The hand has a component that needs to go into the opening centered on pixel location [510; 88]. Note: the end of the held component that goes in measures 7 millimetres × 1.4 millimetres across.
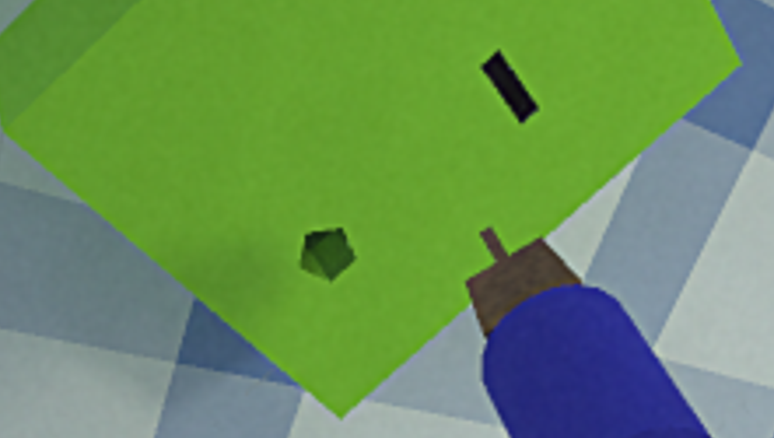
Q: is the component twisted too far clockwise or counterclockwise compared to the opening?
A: clockwise

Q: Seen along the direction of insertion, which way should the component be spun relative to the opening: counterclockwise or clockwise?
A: It should be spun counterclockwise.

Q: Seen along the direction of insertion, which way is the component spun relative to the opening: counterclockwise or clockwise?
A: It's spun clockwise.

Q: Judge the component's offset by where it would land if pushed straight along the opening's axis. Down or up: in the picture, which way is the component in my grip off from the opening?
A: down

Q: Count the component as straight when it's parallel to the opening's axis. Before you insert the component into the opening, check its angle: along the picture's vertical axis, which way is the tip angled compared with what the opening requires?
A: Up

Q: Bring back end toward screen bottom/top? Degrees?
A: Toward screen top, 4°

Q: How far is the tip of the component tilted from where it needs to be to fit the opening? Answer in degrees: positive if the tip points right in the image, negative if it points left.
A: +4°

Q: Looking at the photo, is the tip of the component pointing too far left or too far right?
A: It's pointing too far right.

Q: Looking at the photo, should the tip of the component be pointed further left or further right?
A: It should be pointed further left.

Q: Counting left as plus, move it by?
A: -10.9 mm

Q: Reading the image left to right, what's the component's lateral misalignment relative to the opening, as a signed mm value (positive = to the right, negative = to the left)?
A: -10.9 mm
